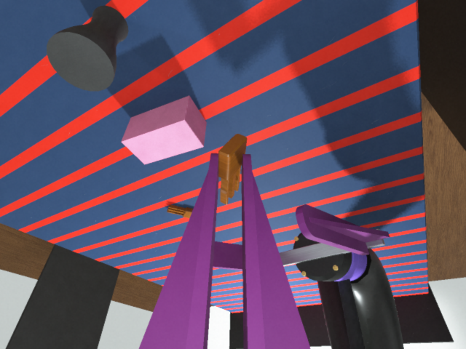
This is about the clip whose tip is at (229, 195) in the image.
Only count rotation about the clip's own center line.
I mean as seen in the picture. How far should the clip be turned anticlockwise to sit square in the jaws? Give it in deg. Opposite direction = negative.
30.1

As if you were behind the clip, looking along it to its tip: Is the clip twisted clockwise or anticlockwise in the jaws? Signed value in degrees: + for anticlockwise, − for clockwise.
-30.1

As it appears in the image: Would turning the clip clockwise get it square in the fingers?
No
